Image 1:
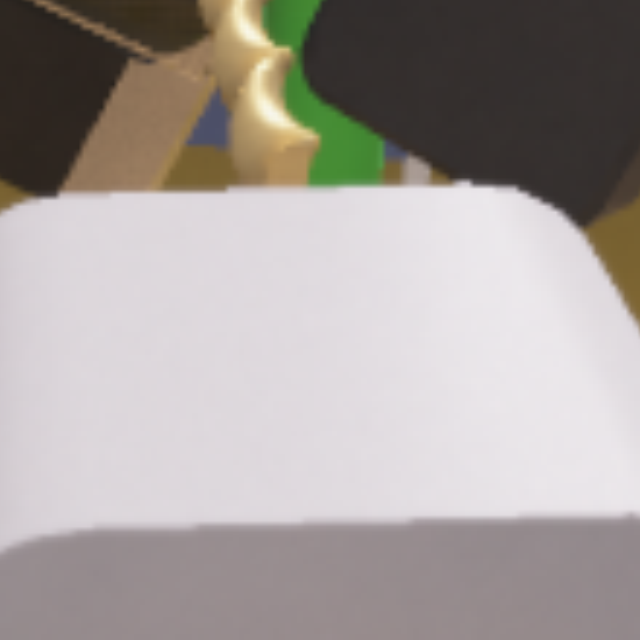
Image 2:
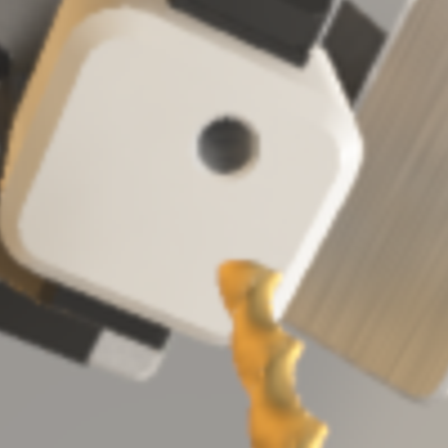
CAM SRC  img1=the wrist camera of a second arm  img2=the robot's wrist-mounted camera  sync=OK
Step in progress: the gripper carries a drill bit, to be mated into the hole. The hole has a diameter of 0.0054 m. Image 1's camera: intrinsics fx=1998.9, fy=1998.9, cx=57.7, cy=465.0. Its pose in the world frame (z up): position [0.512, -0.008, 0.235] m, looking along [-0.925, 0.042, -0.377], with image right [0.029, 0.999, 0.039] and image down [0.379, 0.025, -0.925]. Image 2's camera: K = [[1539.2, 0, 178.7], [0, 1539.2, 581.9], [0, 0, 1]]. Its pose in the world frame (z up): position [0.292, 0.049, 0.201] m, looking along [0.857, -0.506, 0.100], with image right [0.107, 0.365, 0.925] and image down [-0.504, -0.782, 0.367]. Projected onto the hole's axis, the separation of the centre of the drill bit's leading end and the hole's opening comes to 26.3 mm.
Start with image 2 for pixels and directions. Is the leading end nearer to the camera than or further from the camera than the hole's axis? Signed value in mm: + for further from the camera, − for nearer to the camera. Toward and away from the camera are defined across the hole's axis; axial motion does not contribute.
+1.5
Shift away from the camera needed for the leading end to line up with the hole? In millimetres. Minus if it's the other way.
-1.5
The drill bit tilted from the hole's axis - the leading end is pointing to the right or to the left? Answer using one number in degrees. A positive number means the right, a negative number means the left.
-1
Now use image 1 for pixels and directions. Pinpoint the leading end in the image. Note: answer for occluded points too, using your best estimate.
(285, 185)
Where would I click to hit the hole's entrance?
(390, 449)
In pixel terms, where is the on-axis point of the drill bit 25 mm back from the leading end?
(243, 22)
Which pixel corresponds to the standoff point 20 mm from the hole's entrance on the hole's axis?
(325, 248)
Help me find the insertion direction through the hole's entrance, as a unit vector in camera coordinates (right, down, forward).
[0.02, 0.52, -0.86]
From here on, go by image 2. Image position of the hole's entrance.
(225, 148)
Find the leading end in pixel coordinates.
(248, 274)
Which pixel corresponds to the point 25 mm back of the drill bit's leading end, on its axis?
(285, 421)
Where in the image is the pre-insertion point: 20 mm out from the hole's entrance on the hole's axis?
(240, 226)
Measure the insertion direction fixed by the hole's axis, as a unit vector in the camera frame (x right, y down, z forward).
[-0.04, -0.55, 0.83]
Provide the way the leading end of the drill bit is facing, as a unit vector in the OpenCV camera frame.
[-0.06, -0.55, 0.83]
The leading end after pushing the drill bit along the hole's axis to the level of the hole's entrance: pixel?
(227, 164)
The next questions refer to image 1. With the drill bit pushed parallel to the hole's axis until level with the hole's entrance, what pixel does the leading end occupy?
(360, 433)
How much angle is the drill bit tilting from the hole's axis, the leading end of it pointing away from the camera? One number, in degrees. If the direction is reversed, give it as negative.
+1
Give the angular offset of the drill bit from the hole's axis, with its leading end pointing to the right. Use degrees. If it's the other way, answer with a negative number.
-1
